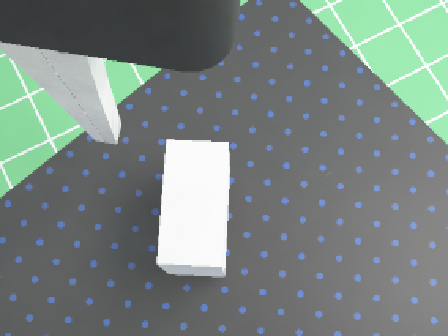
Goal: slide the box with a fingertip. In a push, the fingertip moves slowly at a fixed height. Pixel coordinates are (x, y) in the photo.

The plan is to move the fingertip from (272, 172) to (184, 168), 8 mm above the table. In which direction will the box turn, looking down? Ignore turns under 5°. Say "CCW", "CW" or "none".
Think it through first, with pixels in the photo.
In the photo, it goes mostly left.
The center of mass is at (197, 212). Projected to the push's height, it's at (199, 218).
The push's line passes above the center of mass.
Pushing left, above the center of mass, turns it counterclockwise.
Answer: CCW
